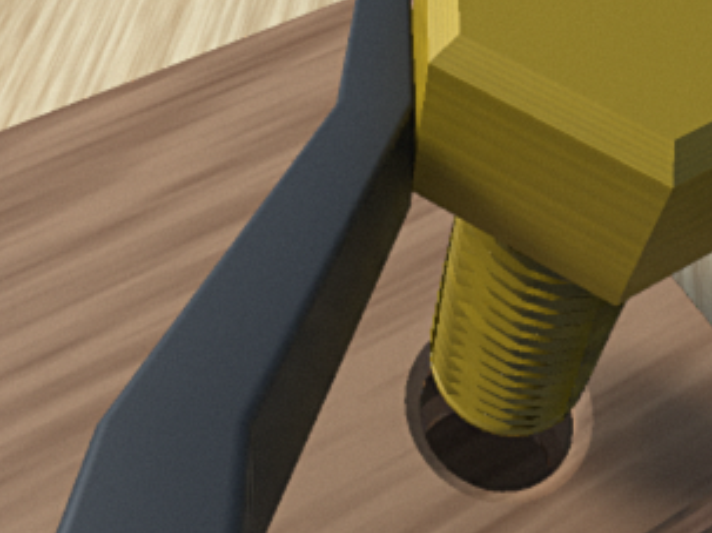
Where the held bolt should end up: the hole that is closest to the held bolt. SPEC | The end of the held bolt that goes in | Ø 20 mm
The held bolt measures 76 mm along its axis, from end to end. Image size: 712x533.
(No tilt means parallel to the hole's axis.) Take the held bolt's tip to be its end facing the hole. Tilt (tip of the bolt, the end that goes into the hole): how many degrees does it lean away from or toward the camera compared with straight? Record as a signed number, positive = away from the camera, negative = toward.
4°
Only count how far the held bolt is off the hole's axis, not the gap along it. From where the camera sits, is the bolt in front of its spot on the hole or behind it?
behind
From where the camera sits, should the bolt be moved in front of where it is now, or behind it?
in front
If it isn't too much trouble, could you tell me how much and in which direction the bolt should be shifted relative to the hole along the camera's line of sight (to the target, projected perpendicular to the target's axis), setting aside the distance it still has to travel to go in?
1.2 mm toward the camera
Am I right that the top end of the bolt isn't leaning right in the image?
No
